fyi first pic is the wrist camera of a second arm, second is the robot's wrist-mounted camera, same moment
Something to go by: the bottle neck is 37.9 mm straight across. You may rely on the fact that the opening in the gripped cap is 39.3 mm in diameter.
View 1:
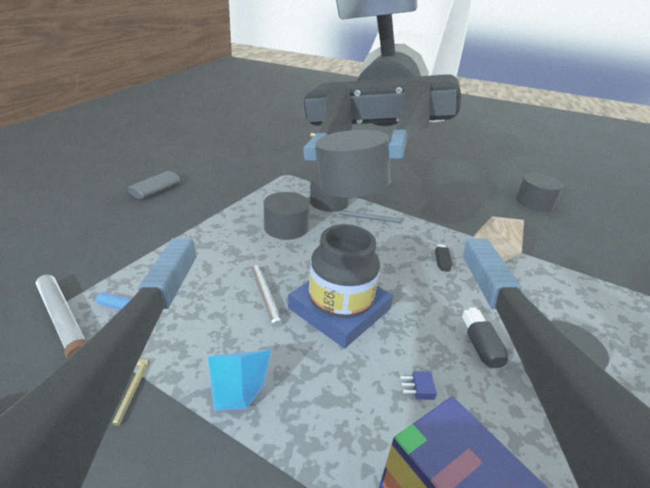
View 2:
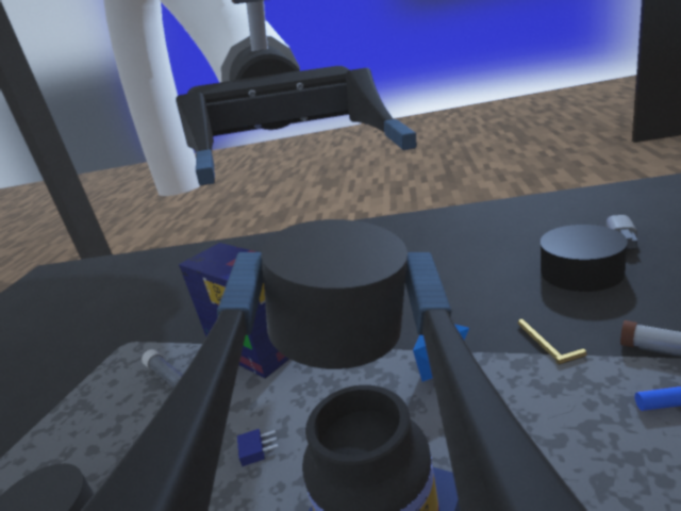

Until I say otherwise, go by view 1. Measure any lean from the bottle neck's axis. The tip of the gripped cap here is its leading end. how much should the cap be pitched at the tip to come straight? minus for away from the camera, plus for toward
-4°
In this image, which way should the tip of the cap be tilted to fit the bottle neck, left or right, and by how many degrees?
Left, 11 degrees
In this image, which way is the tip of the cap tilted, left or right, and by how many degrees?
Right, 11 degrees
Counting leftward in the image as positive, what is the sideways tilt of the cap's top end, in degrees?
11°
